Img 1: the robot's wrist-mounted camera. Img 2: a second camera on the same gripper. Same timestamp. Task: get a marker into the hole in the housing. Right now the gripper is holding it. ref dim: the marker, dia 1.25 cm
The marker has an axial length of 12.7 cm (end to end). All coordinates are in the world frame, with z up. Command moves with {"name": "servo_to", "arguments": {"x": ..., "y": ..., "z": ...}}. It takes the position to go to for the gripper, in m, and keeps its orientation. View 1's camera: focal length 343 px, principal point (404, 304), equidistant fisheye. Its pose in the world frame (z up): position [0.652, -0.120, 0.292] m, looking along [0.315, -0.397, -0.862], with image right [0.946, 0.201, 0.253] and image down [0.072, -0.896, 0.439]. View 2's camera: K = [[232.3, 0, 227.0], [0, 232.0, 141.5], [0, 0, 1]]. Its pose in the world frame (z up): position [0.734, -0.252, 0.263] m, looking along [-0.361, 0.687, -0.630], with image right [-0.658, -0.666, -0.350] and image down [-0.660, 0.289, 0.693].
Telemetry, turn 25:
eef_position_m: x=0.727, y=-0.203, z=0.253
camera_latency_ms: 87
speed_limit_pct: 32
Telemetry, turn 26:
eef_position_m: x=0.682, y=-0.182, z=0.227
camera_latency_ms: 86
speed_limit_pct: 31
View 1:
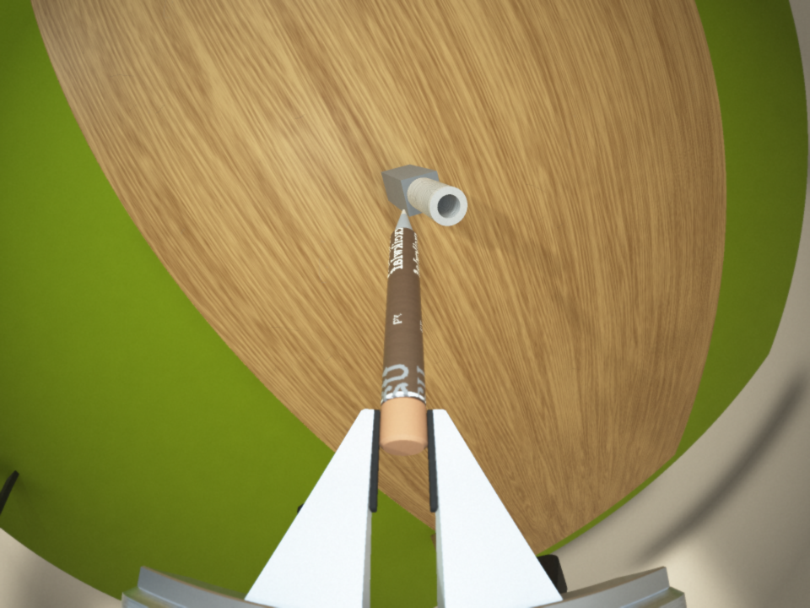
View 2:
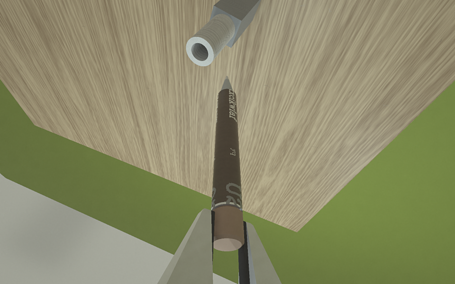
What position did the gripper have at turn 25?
x=0.727, y=-0.203, z=0.253
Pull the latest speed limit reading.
31%
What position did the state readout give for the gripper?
x=0.682, y=-0.182, z=0.227
